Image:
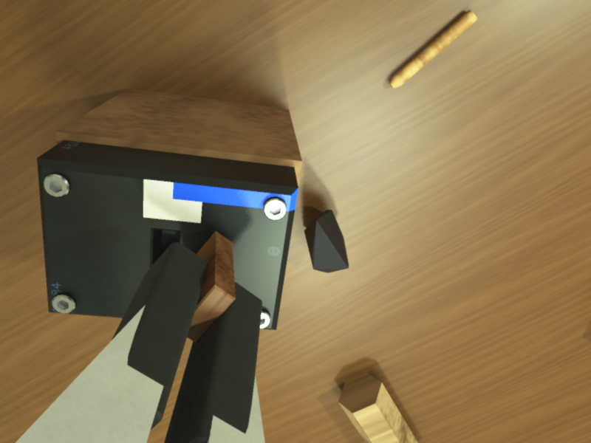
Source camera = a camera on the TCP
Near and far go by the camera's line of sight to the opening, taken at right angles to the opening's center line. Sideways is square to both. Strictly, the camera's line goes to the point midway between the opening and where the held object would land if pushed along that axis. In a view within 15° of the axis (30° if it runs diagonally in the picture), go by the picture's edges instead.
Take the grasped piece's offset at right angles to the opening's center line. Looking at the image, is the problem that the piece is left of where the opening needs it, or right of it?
It's right of it.
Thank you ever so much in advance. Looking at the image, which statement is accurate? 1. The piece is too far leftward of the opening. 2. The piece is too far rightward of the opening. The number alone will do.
2
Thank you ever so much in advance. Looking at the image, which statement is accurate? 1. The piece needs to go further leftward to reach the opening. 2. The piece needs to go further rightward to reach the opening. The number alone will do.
1
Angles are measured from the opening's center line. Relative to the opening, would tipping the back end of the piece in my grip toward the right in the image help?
No
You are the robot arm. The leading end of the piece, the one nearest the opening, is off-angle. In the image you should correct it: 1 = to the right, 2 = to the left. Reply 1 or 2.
1
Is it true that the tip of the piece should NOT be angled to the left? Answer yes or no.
yes
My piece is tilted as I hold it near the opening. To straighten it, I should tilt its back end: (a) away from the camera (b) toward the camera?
a
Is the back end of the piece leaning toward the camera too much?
Yes
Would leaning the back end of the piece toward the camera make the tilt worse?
Yes
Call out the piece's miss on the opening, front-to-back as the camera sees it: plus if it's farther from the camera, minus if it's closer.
-5 mm
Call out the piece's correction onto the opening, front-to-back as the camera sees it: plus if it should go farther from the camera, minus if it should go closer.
+5 mm
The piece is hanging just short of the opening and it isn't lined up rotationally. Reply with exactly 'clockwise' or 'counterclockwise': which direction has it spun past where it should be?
clockwise
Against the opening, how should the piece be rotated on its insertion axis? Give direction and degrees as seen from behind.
Anticlockwise 33.2°
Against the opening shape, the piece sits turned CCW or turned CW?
CW
